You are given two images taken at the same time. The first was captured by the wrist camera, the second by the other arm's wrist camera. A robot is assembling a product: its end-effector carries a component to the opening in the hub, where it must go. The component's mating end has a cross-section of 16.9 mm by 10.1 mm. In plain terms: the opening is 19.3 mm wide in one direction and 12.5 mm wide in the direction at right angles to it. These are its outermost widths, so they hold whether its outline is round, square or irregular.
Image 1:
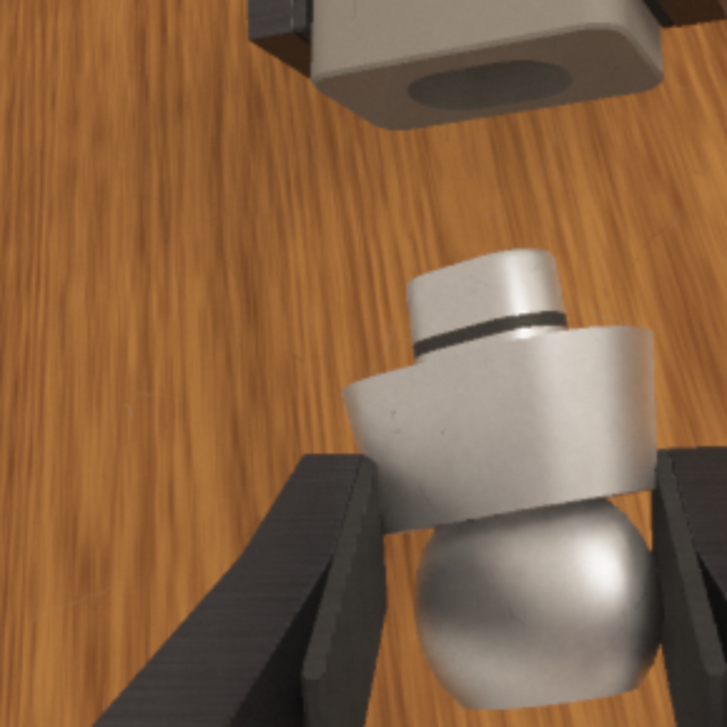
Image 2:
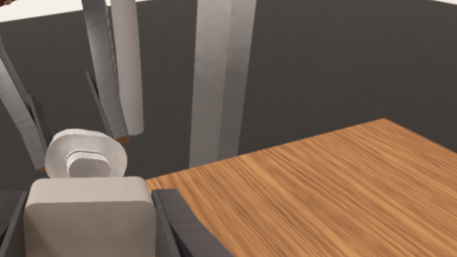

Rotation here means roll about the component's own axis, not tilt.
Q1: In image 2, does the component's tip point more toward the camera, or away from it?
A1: toward

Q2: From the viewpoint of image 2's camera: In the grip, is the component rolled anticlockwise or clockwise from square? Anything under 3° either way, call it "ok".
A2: clockwise

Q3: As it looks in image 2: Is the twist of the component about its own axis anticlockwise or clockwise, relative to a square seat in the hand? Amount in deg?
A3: 30° clockwise
